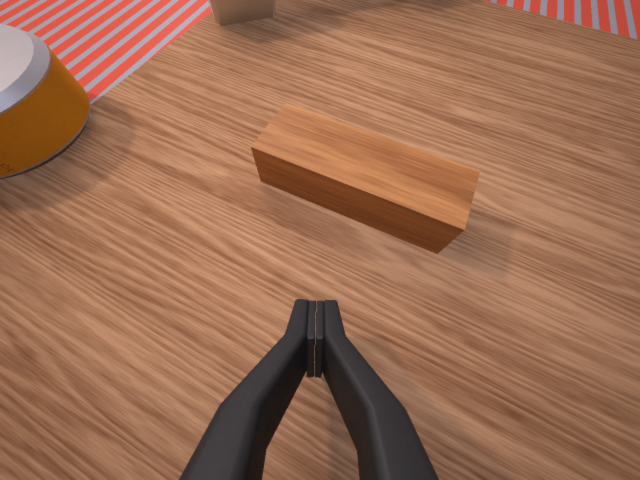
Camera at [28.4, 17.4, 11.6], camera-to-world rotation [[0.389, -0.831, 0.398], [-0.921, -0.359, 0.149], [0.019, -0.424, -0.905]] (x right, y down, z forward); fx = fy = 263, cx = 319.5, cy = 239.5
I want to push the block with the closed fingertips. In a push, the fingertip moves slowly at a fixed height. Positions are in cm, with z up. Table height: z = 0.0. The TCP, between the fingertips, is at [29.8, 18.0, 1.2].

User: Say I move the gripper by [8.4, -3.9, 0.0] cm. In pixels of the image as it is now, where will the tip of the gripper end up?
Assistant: [457, 187]

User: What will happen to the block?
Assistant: It slides, and turns counterclockwise by about 30° (seen from above).
